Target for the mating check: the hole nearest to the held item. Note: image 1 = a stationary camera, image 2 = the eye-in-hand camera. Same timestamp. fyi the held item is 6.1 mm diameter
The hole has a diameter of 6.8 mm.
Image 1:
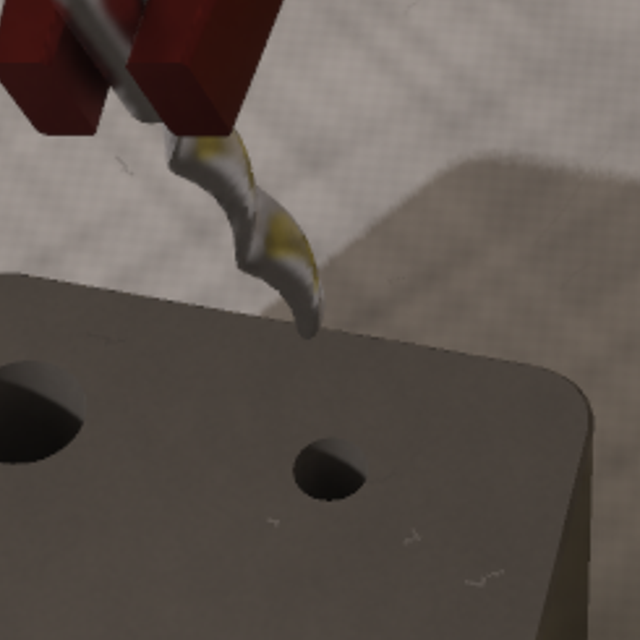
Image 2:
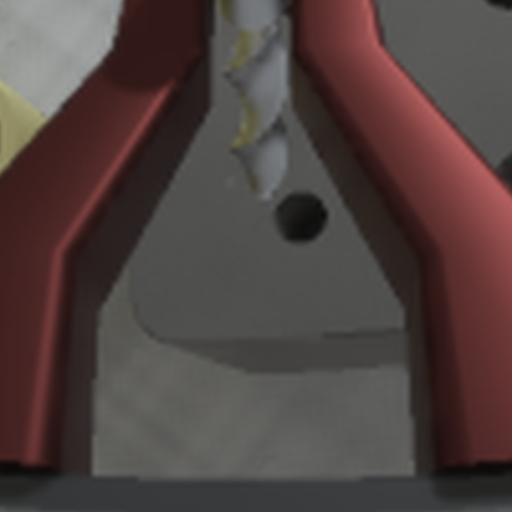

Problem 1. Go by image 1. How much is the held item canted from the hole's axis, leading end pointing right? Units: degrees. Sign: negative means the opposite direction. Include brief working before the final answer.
Leading end at (309, 308)
30 mm back along its center line: (181, 117)
If it were straight, that would be at (291, 66)
The difference has a component of 113.7 px left
At about 12.94 px/mm, that's 113.7 / 12.94 = 8.8 mm
Its rear end leans asin(8.8 / 30) = 17° that way, so its leading end points right
Final answer: +17
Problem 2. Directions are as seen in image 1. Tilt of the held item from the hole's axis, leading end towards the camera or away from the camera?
Away
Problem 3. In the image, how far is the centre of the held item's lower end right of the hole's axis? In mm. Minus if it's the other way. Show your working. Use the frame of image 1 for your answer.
Leading end at (309, 308), hole at (330, 469)
Gap along the axis ≈ 22.4 mm
Pushed straight in, it lands at (321, 464)
Its miss has a component of 9.3 px left
Scale that way ≈ 11.17 px/mm
Offset = 9.3 / 11.17 = 0.8 mm
Final answer: -0.8
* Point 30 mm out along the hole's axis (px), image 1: (315, 255)
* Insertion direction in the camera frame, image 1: [0.00, 0.73, 0.68]
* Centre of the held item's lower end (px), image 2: (259, 175)
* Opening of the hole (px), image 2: (300, 217)
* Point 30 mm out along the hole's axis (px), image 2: (230, 155)
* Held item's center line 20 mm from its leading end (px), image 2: (255, 83)
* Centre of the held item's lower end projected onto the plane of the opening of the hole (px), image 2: (307, 219)
